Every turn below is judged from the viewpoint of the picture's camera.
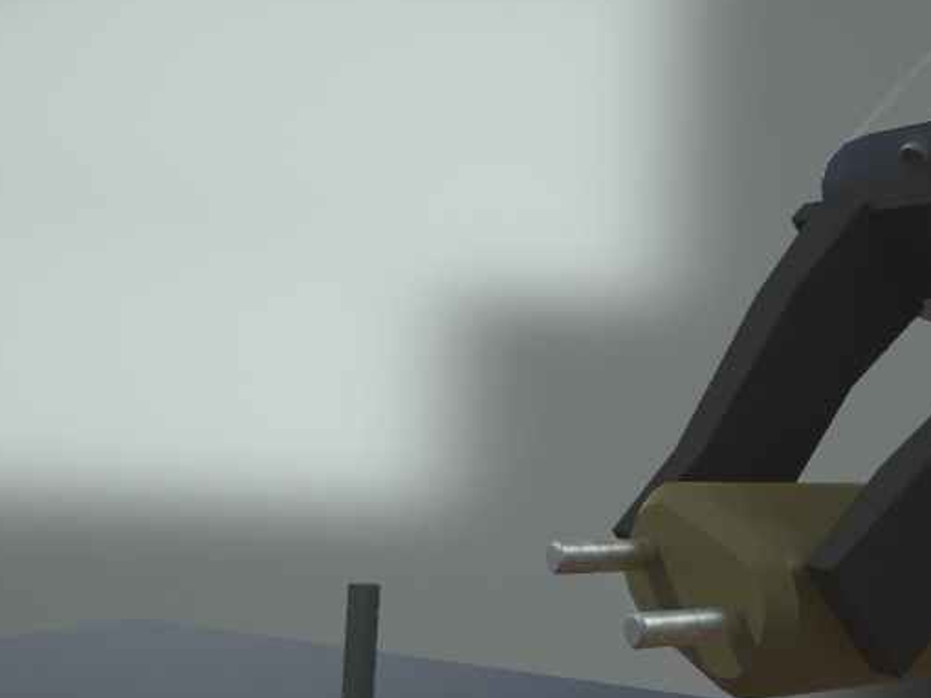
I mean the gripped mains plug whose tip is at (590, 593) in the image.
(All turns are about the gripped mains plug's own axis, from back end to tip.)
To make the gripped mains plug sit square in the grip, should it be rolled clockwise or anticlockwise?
Anticlockwise
